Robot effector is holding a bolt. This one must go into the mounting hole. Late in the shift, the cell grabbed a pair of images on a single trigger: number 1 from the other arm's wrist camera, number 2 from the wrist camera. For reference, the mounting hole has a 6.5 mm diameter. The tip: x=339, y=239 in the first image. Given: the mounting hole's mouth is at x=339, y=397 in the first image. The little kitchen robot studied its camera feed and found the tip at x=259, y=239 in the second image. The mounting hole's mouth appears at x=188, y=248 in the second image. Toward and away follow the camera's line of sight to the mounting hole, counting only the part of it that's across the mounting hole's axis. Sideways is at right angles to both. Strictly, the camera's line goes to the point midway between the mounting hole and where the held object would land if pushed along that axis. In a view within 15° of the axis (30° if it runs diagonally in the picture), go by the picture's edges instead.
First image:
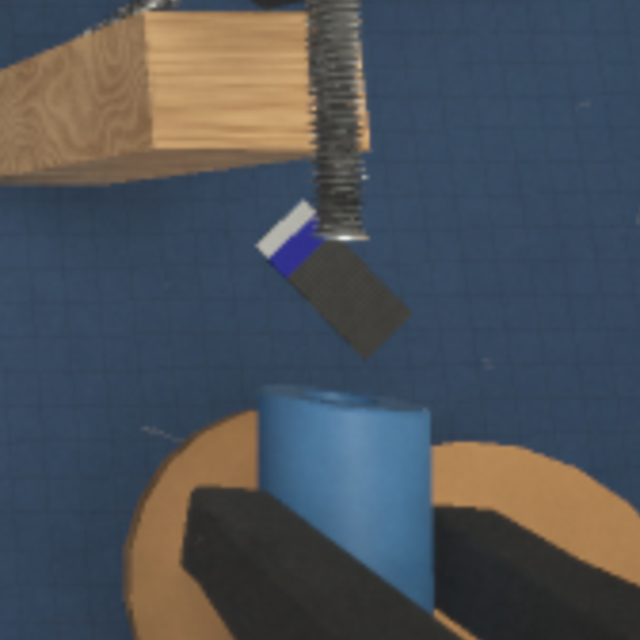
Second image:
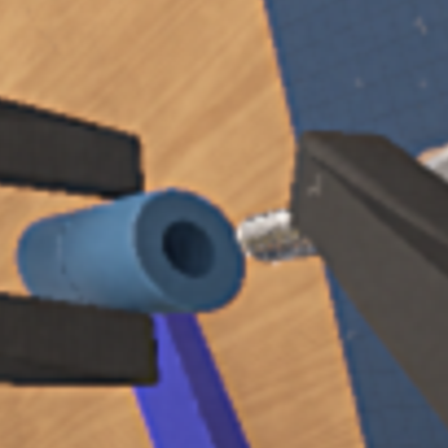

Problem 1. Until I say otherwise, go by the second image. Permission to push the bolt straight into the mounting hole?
Yes. It's lined up and straight, so guide it straight in.
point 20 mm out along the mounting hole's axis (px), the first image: x=338, y=203
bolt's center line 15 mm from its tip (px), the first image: x=334, y=96
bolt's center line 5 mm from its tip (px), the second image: x=284, y=234
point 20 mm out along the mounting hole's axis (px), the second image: x=278, y=236
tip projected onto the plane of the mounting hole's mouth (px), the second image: x=188, y=248
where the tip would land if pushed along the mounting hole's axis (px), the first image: x=340, y=397
